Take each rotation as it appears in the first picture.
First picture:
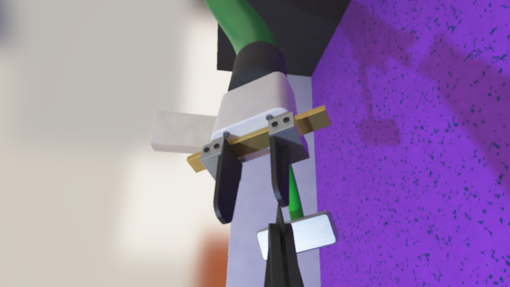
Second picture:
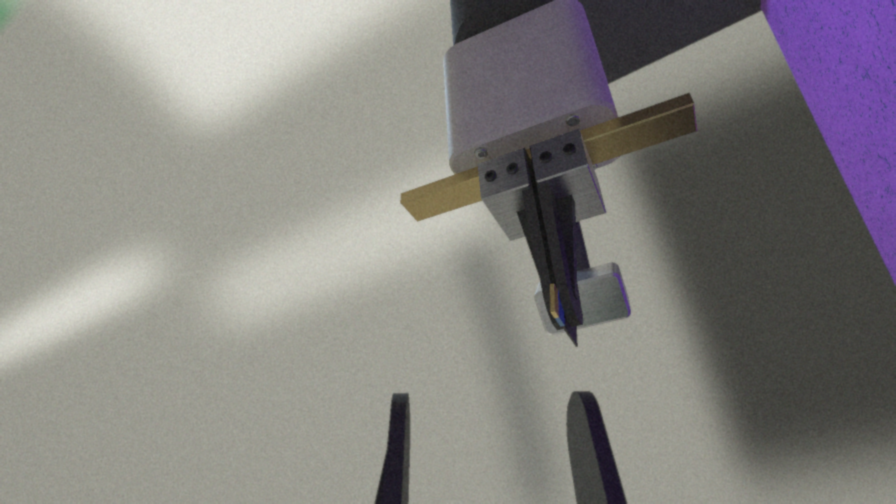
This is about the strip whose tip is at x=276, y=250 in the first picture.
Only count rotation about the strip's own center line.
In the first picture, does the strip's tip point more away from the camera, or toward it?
Away
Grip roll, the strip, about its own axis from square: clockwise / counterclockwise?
Counterclockwise
